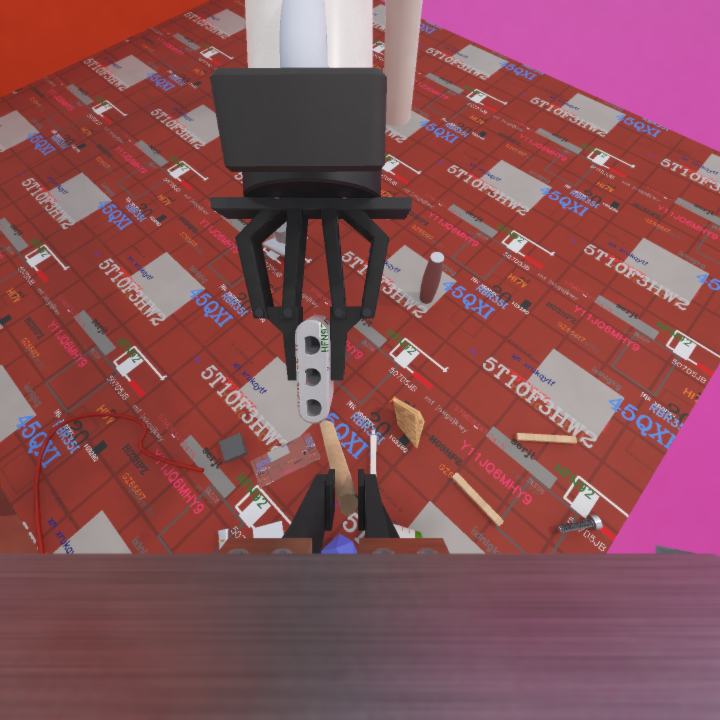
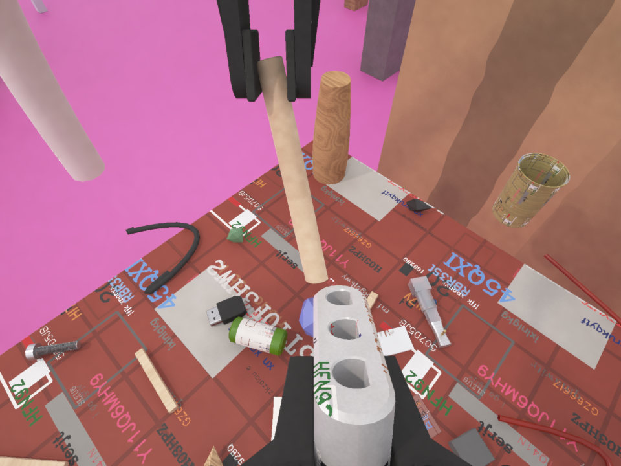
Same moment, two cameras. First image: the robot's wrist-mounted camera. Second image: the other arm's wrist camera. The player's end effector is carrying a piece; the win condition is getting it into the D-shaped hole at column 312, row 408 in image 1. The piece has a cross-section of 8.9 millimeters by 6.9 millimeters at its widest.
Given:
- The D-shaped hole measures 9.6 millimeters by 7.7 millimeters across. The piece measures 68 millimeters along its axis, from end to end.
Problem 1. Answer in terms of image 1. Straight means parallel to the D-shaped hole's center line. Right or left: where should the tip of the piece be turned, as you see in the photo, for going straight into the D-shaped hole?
right
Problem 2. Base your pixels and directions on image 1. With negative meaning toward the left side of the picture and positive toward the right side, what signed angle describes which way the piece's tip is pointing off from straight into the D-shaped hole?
-11°
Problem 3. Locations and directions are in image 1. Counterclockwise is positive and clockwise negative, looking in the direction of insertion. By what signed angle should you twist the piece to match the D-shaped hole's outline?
-14°
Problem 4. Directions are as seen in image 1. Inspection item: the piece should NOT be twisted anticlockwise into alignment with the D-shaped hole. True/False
True
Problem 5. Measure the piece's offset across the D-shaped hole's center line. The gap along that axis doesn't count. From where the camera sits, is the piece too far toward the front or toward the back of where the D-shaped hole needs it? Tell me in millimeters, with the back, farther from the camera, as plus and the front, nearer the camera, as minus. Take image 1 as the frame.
+8 mm
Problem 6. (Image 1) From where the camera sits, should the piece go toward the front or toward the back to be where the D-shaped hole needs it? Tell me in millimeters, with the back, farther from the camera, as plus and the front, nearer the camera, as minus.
-8 mm
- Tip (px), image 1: [326, 428]
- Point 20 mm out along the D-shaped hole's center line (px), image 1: [307, 422]
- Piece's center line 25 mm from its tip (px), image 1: [331, 449]
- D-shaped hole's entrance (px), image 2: [341, 296]
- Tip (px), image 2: [318, 277]
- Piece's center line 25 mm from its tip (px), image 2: [303, 207]
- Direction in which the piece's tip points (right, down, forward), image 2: [0.20, 0.93, 0.30]
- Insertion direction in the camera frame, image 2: [0.01, 0.95, 0.32]
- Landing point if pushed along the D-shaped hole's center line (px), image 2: [318, 281]
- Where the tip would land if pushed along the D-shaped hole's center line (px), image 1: [326, 427]
